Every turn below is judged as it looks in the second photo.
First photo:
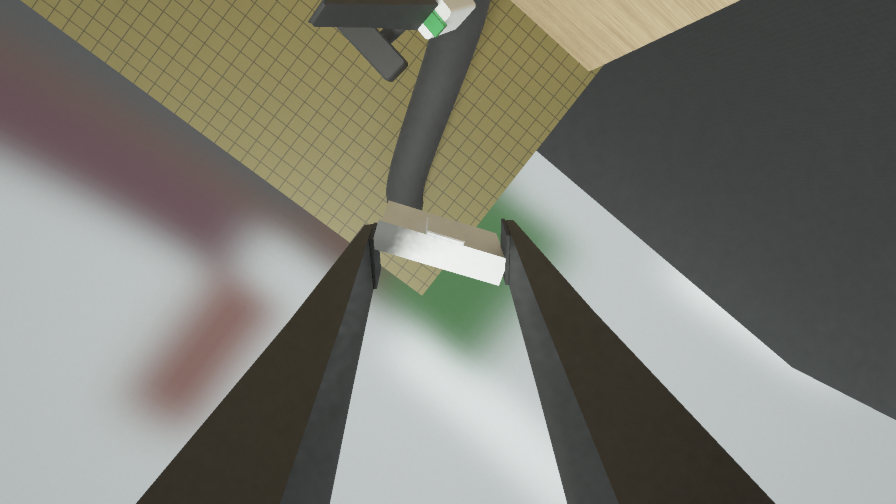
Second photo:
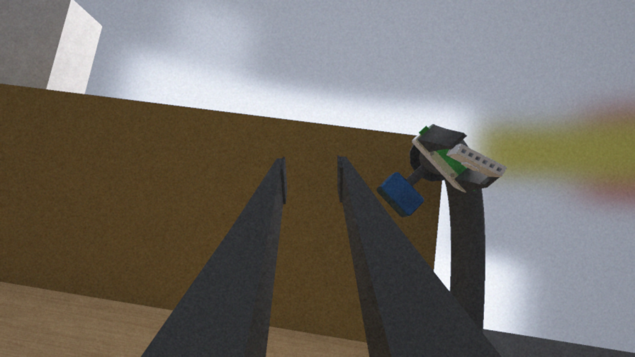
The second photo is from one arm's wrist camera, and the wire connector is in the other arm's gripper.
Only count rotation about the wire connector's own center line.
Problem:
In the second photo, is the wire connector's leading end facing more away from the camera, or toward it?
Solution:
toward
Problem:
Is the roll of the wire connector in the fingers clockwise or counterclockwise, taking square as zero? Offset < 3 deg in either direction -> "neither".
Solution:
counterclockwise
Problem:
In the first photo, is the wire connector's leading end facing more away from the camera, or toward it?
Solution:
away
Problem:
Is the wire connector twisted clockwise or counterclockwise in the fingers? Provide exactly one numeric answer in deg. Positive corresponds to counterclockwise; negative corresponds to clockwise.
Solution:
19
